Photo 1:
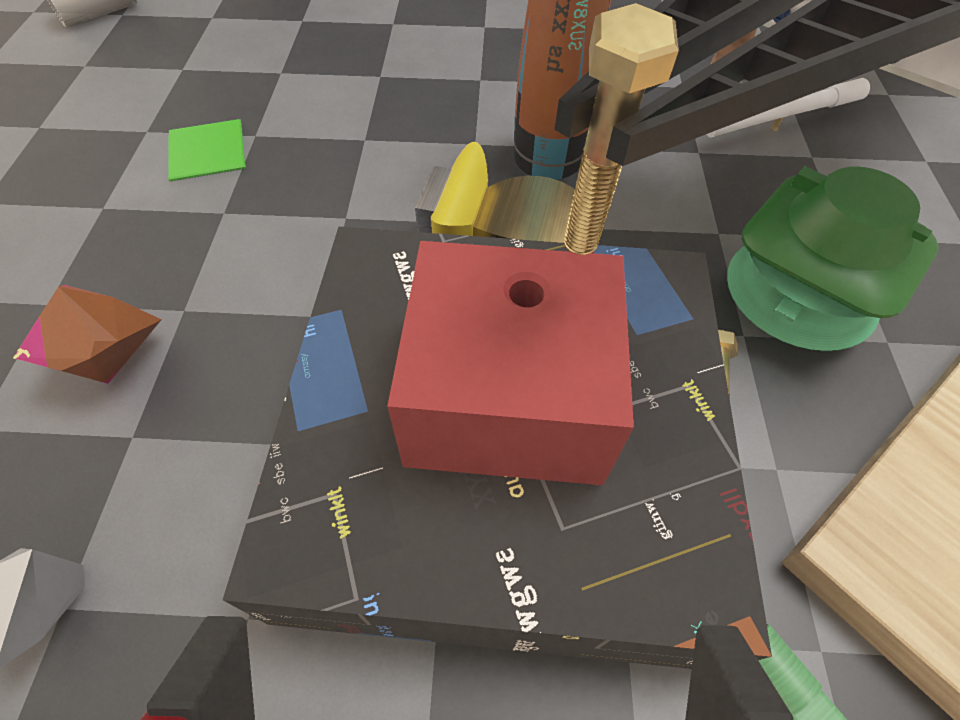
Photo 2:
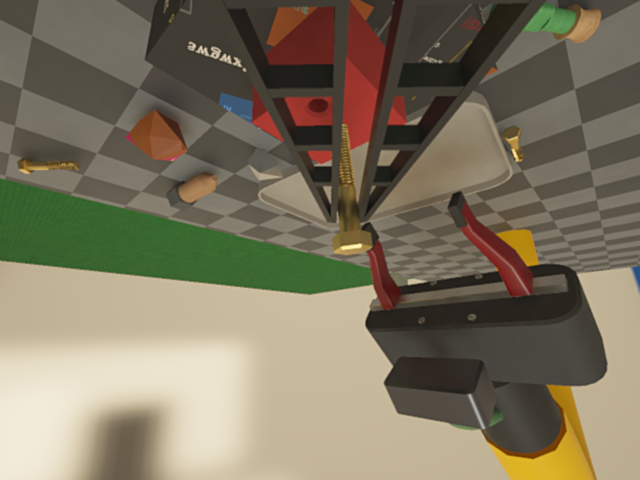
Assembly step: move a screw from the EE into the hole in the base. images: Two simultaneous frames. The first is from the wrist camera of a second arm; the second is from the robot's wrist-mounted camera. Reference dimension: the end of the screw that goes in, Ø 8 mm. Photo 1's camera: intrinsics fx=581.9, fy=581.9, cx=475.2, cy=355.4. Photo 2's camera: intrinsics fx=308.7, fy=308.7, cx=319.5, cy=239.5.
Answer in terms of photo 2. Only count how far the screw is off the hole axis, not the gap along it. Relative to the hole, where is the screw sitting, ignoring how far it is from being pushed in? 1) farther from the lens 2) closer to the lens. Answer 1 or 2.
2

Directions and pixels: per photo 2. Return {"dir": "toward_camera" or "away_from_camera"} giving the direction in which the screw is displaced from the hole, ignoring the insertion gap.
{"dir": "toward_camera"}

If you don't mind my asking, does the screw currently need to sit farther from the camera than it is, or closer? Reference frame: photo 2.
farther

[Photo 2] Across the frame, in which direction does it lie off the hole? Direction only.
right

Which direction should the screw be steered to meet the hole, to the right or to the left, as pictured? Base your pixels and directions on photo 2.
It should be steered to the left.

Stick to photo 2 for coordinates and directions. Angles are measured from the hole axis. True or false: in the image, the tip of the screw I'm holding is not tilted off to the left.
False

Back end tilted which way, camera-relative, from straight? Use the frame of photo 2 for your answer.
Away from the camera.

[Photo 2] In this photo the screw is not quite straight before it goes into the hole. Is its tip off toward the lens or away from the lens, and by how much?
Toward the lens, 3.7°

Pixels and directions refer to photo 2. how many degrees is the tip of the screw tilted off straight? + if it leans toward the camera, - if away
+3.7°
